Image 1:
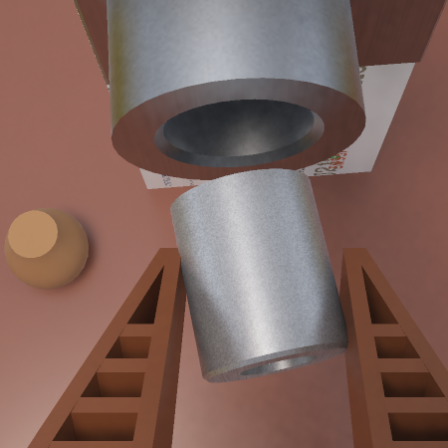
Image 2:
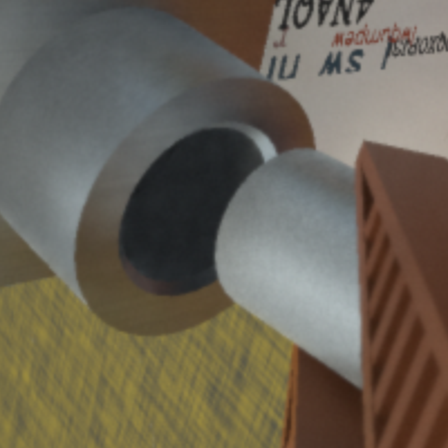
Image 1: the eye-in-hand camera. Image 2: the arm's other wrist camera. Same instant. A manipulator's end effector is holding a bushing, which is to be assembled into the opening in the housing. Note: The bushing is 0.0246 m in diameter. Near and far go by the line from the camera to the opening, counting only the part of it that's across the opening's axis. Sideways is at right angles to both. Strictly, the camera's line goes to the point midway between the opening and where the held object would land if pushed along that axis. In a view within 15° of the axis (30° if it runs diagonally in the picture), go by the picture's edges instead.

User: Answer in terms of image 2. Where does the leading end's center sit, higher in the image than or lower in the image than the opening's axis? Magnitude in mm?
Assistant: 5.3 mm higher
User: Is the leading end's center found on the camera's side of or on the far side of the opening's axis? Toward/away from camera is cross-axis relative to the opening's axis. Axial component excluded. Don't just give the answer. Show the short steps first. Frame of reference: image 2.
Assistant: Image 2: leading end at [284, 230], opening at [202, 211]
Image 1: leading end at [240, 197], opening at [239, 136]
Let g be the gap along the axis, d the offset away from image 2's camera, and s the offset downward in image 2
s ≈ -5.3 mm
In image 2 it looks 10.6 mm out along the axis: 0.75 g + 0.66 d + 0.01 s = 10.6
In image 1 it looks -0.7 mm across the axis (right is positive): -0.62 d - 0.79 s = -0.7
Solving: g = 7.3 mm, d = 7.9 mm
So: far side
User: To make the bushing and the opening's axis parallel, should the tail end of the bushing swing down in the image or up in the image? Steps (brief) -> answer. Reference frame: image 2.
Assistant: Leading end at [284, 230]
10 mm back along its center line: [332, 258]
If it were straight, that would be at [330, 266]
The difference has a component of 7.4 px up in the image
At about 7.37 px/mm, that's 7.4 / 7.37 = 1.0 mm
Its tail end leans asin(1.0 / 10) = 6° that way, so its leading end points down in the image
So: down
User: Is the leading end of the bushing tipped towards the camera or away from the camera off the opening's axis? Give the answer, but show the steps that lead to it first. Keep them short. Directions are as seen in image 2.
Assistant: If it were straight, the bushing would be seen about 52° from end-on
It's seen about 48° from end-on
Its tail end leans 52 - 48 = 4° towards the camera, so its leading end points away from the camera
So: away
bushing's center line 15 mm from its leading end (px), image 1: [259, 280]
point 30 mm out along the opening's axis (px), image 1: [255, 318]
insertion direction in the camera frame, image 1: [-0.09, -0.95, 0.30]
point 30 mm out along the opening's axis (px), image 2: [341, 328]
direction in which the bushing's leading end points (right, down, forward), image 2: [-0.60, -0.32, 0.73]
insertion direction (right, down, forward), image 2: [-0.59, -0.44, 0.68]
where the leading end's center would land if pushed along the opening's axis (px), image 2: [253, 205]
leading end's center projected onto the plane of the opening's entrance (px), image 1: [237, 158]
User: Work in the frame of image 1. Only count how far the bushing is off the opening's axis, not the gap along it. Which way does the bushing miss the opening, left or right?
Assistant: left
